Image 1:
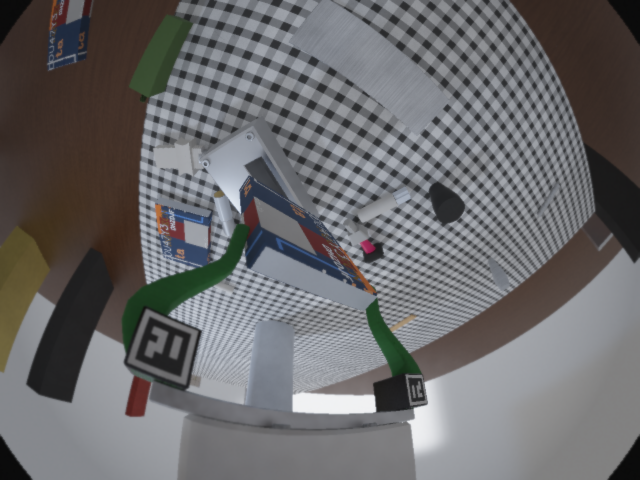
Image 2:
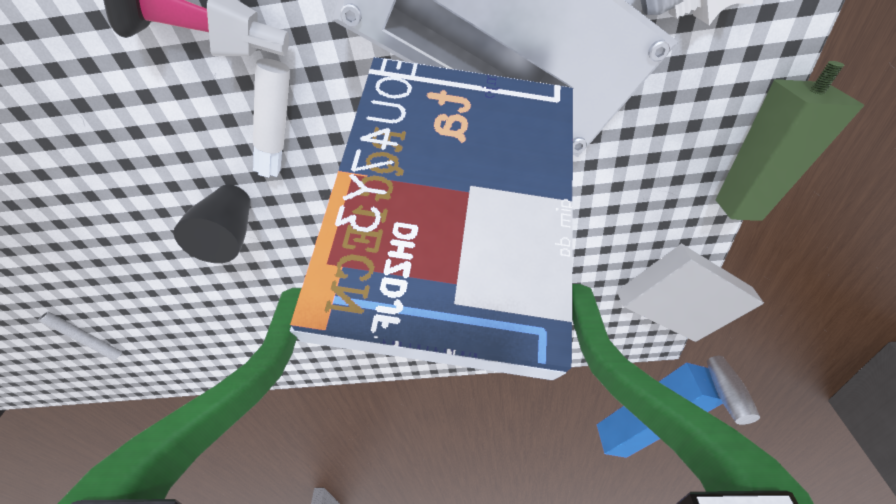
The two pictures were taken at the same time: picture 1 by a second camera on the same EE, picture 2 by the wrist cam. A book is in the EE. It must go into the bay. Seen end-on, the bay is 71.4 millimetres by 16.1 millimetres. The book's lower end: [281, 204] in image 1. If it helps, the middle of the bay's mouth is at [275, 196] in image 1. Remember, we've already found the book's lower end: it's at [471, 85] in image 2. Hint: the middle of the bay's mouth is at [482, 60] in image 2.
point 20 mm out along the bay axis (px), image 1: [272, 210]
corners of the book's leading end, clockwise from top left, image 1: [248, 176], [317, 218], [309, 228], [240, 188]
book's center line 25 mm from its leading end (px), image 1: [288, 217]
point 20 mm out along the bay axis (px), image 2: [486, 81]
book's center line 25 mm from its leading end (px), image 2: [463, 139]
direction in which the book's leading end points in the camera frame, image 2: [0.14, -0.89, 0.44]
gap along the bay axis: 12 mm
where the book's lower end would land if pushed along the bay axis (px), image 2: [469, 72]
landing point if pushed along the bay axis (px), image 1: [283, 195]
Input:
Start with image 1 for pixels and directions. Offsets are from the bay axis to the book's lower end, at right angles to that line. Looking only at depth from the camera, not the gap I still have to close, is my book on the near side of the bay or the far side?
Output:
It's on the near side.
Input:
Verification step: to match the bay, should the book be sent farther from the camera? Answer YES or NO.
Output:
YES
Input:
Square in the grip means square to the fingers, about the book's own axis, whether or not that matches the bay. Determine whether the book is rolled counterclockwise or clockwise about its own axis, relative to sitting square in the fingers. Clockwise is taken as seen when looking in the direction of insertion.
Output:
clockwise
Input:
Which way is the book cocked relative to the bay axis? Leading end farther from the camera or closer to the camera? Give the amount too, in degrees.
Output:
17° farther
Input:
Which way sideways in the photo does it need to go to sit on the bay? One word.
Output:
left
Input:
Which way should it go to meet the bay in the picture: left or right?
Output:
Left
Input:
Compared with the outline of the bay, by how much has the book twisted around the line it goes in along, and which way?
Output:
Anticlockwise, 24°.
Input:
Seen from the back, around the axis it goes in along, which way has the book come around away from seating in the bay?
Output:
Counterclockwise
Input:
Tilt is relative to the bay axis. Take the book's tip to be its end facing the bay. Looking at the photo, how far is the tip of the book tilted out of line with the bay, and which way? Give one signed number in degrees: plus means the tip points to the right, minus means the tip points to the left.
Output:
-15°
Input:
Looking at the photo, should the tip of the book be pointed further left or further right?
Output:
It should be pointed further right.
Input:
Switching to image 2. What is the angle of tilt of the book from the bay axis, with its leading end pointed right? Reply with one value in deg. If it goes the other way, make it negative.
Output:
+12
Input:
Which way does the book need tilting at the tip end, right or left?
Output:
Left
